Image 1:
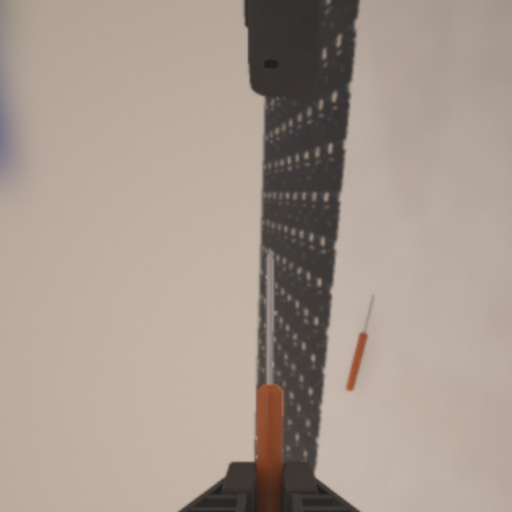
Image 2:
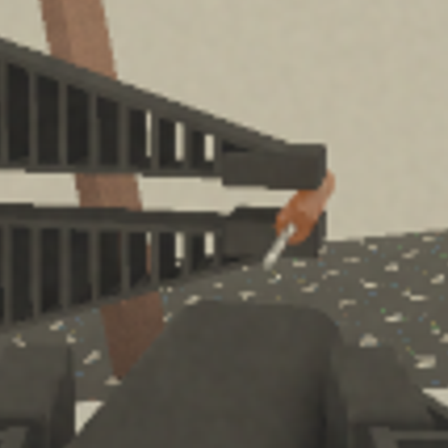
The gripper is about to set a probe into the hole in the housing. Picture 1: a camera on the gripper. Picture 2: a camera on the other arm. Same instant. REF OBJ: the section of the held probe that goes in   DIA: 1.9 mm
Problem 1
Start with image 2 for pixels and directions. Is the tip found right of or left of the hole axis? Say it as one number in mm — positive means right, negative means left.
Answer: -0.8
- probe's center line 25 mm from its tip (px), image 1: (269, 343)
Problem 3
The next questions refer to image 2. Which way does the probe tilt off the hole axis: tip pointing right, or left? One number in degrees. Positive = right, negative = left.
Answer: 0.0
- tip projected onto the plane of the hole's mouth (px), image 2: (216, 341)
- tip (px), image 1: (270, 247)
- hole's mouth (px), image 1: (271, 64)
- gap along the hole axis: 44.6 mm
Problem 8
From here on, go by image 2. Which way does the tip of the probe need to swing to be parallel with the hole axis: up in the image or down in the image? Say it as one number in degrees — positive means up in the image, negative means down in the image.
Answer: -0.2
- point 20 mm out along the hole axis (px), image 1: (270, 149)
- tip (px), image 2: (265, 266)
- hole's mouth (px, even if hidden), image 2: (222, 342)
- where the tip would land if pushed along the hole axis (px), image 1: (271, 62)
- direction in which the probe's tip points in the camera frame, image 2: [-0.18, 0.15, -0.97]
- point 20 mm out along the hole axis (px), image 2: (246, 303)
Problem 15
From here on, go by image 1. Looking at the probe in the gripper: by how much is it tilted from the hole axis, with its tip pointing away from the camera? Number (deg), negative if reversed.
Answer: 0.0
